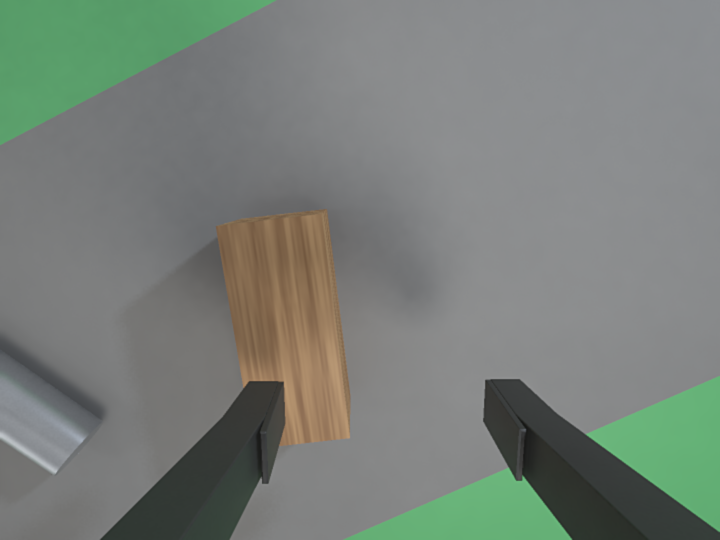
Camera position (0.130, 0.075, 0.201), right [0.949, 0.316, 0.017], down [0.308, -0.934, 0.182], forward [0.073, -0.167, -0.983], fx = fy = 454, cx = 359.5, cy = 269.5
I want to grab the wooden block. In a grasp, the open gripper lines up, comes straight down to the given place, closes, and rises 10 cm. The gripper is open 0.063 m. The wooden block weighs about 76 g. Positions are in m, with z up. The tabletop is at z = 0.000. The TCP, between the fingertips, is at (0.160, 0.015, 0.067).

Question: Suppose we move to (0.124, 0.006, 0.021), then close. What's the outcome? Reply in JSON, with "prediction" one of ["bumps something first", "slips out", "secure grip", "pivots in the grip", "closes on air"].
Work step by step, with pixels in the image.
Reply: Open fingertips: (210, 344) and (363, 343)
Their height above the table: 0.021 m
Way in: clear.
The fingers overlap it by 0.016 m from their tips.
Width at the pads: 0.039 m
Once gripped, the pads press on it about 5° from head-on.
Weight: about 76 g
Center of mass: (292, 322), 0.009 m horizontally from the middle of where it's gripped
The pads can hold that.
Answer: {"prediction": "secure grip"}
